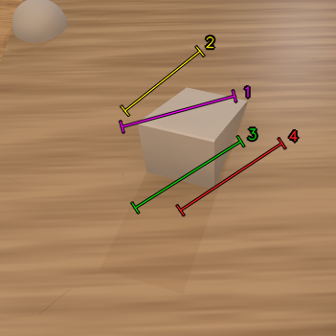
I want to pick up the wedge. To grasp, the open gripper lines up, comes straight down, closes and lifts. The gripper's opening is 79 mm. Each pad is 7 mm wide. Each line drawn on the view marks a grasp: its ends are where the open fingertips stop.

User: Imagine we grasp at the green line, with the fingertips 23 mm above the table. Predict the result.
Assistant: It slips out as the fingers close.
